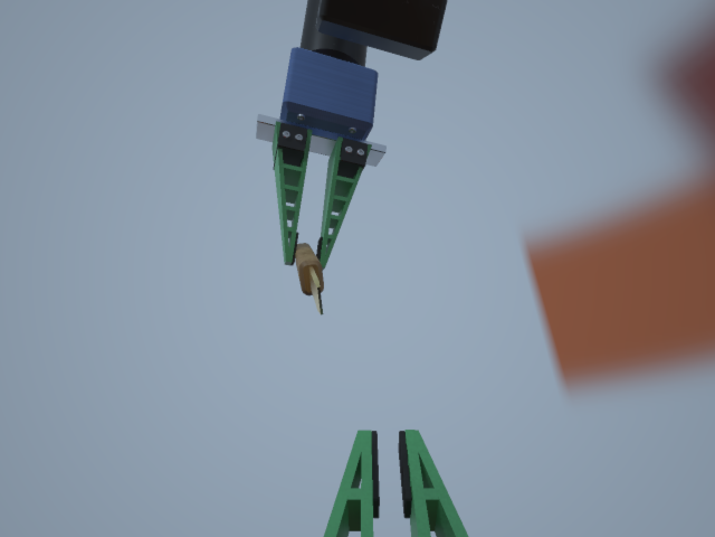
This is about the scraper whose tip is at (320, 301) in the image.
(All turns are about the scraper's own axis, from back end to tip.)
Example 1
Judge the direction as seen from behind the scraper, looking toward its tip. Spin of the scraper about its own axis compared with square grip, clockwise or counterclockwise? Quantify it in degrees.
Clockwise, 17 degrees
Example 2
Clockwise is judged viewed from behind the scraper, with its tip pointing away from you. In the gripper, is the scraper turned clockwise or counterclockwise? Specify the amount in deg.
Clockwise, 17 degrees
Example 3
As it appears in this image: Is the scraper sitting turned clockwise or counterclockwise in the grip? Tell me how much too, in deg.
Counterclockwise, 17 degrees
